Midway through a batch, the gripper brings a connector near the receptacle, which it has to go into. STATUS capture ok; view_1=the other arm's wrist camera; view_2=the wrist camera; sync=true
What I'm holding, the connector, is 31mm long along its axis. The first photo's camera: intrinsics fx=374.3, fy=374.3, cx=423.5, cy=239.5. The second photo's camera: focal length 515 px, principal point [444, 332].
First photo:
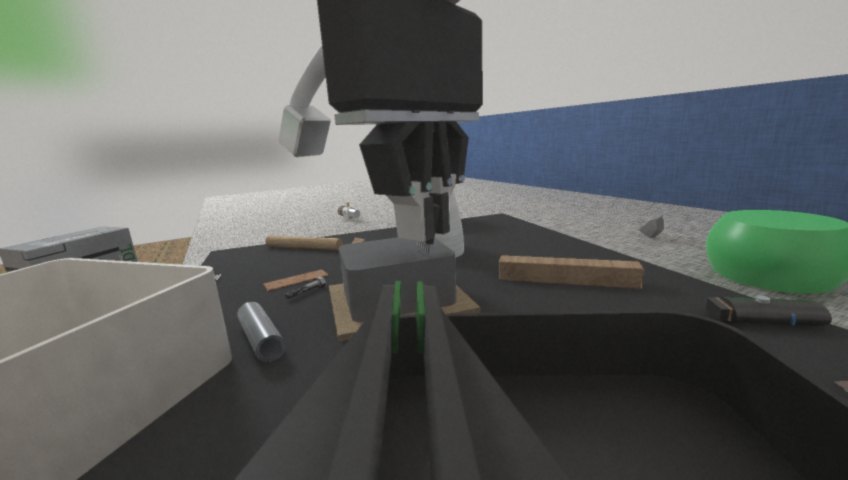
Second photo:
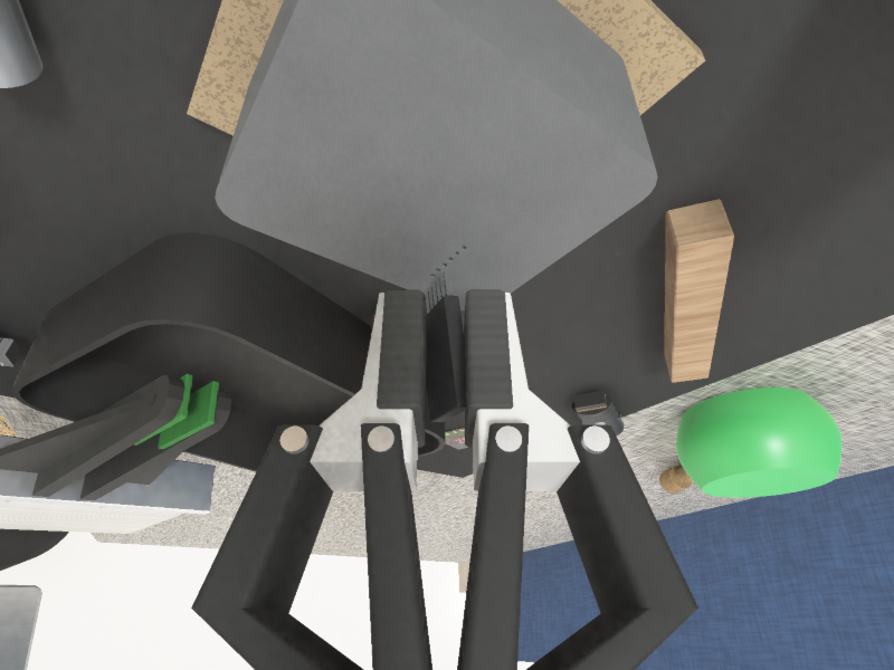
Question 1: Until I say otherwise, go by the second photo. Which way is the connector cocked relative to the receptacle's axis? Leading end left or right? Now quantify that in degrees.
left, 7 deg
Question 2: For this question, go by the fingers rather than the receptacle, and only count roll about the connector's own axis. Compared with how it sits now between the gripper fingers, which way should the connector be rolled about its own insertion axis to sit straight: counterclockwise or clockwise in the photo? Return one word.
counterclockwise
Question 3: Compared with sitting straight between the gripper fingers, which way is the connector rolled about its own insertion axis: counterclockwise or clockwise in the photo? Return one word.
clockwise
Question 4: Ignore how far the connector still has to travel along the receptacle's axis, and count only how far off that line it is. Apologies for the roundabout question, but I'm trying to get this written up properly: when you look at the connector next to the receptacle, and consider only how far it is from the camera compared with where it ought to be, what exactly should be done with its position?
Move it closer to the camera
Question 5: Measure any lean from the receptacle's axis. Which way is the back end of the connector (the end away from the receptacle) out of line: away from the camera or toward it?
Away from the camera
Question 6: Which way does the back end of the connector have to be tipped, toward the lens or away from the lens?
Toward the lens
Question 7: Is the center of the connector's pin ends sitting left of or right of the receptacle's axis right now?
left
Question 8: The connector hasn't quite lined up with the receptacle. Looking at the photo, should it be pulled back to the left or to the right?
It should be pulled back to the right.
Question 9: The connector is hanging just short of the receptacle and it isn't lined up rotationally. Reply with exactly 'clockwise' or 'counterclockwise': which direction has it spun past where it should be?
counterclockwise
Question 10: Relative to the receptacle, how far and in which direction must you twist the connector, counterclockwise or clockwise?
Twist it 14° clockwise.
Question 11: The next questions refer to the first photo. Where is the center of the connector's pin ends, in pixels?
[422, 249]
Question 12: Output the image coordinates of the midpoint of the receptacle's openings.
[421, 252]
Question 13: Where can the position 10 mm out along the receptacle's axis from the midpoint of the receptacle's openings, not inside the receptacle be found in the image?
[420, 238]
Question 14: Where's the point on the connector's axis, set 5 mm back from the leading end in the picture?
[423, 242]
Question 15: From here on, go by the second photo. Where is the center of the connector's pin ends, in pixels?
[435, 284]
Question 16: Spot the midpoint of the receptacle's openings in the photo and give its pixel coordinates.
[447, 262]
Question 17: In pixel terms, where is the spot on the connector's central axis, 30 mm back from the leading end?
[449, 409]
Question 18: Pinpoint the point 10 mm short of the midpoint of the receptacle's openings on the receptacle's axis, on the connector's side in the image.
[447, 297]
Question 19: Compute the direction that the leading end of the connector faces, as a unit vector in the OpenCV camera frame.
[-0.11, -0.94, 0.33]
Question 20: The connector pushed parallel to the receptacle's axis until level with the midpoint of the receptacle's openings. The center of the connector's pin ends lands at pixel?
[435, 272]
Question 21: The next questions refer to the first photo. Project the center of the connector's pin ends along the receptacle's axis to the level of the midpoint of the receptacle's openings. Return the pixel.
[422, 254]
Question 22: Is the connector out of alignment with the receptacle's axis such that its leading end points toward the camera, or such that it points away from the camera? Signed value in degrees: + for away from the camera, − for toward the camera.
+2
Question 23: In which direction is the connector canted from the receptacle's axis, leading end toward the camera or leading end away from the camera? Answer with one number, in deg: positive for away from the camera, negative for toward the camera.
+2
